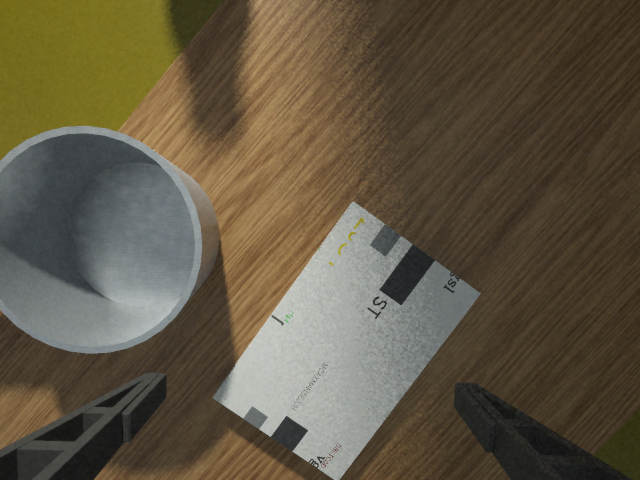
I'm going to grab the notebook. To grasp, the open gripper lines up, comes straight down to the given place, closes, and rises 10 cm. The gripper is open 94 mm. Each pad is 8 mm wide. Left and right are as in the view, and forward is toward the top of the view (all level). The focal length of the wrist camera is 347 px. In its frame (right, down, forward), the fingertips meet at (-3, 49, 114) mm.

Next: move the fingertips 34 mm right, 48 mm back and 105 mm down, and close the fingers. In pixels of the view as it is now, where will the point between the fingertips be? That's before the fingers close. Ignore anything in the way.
(367, 378)

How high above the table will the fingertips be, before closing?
9 mm

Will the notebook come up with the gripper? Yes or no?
No
